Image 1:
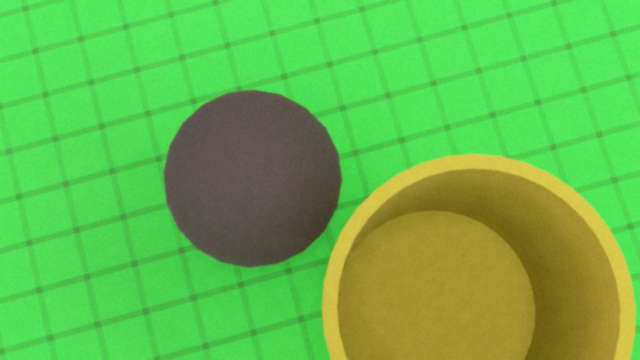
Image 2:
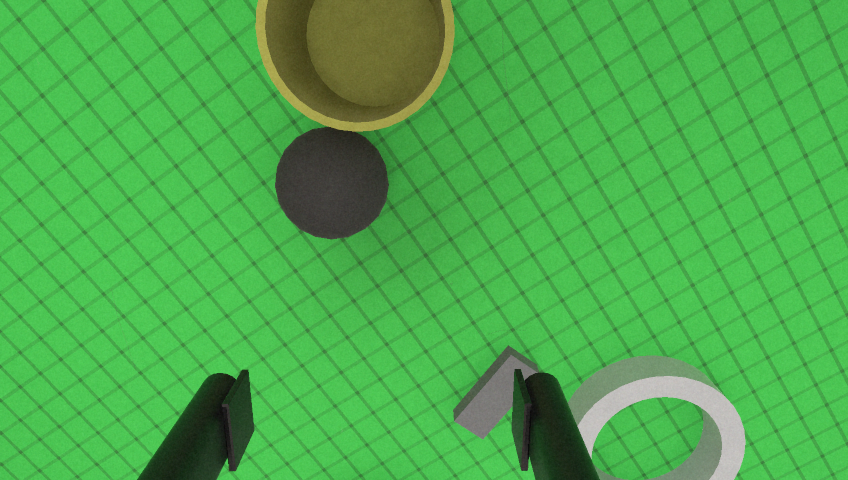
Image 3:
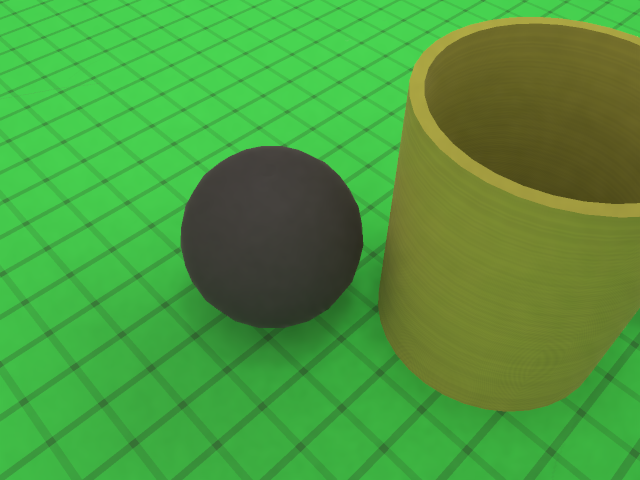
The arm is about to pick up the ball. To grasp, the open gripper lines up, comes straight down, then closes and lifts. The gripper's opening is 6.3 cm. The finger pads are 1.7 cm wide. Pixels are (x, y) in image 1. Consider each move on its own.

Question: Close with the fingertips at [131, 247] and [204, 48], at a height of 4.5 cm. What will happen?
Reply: It slips out as the fingers close.

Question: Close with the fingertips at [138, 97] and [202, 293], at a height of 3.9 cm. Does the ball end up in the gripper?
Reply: No.
